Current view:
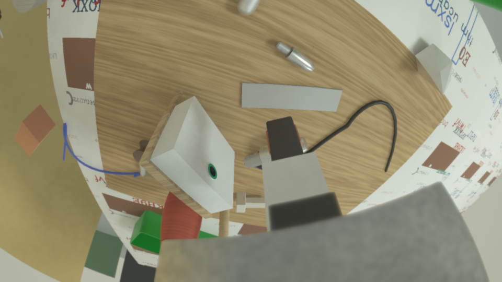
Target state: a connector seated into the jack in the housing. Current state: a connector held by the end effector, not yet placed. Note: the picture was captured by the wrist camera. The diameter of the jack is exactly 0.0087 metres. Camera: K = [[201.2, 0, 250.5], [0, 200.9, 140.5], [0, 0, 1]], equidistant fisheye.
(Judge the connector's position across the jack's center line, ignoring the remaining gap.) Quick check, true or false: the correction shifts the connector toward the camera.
False

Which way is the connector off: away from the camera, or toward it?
toward

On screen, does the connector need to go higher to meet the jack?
Yes

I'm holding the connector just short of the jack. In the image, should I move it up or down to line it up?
up

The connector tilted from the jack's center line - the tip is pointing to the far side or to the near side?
far side

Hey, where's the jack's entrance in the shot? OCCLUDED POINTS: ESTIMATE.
[212, 171]

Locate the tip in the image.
[246, 163]

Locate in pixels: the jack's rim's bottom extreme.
[214, 176]

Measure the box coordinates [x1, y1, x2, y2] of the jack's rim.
[209, 166, 215, 176]

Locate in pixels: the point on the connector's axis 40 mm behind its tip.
[301, 144]

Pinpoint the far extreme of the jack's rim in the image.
[215, 170]

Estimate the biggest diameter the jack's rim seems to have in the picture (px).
11 px

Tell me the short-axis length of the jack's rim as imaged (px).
5 px

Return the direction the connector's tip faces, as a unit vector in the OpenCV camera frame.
[-0.84, 0.32, 0.43]

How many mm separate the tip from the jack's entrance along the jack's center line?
31.1 mm

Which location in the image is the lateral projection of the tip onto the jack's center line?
[248, 158]

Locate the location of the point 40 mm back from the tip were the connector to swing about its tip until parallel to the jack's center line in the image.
[302, 142]
